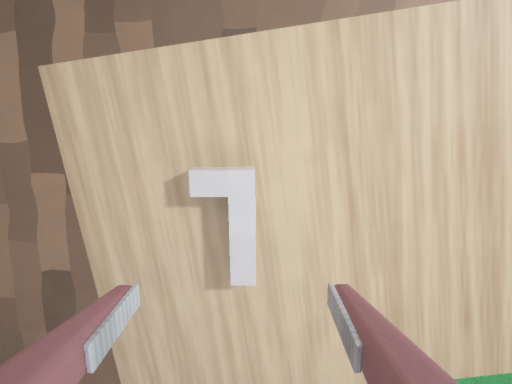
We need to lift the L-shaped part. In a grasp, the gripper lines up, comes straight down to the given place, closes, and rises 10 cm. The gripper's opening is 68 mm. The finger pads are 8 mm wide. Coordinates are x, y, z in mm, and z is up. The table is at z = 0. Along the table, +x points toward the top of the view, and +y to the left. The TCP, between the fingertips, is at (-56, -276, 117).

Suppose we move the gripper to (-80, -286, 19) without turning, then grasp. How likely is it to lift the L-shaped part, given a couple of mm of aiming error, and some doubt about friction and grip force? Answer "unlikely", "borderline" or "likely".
borderline

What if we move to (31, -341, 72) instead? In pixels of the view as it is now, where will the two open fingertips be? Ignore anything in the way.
(309, 65) and (462, 63)

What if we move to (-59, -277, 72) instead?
(175, 254) and (309, 253)

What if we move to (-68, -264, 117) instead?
(112, 323) and (295, 323)

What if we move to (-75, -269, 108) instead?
(135, 325) and (302, 325)
